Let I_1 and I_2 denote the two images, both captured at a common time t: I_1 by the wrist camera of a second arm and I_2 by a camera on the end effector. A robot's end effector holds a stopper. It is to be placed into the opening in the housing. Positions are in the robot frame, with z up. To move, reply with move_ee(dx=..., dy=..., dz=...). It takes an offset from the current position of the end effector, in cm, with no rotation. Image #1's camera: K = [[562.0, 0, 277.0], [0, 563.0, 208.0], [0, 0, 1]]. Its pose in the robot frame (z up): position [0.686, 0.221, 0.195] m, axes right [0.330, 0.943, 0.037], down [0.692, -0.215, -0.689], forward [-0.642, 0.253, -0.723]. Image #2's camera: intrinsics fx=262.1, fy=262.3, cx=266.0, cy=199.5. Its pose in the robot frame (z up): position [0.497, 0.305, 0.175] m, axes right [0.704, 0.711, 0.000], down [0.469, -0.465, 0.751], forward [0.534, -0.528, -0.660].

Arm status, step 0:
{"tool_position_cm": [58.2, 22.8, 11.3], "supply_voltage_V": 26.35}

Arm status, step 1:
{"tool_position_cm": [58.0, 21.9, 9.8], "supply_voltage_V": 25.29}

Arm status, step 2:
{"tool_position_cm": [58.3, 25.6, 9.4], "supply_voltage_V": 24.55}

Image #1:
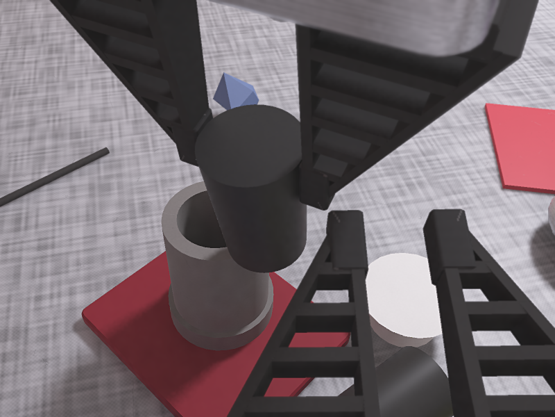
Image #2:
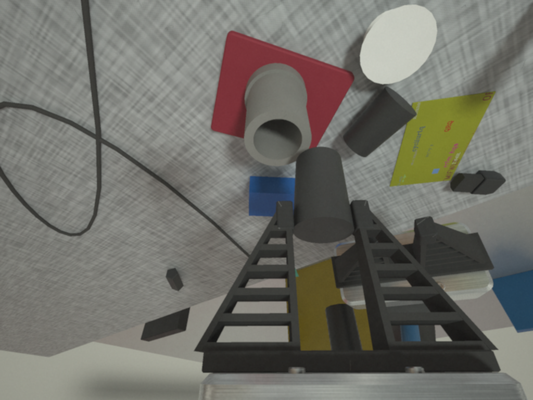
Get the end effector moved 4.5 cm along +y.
move_ee(dx=0.0, dy=4.5, dz=0.0)
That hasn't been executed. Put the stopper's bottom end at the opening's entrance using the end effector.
move_ee(dx=-2.1, dy=-1.0, dz=-0.9)
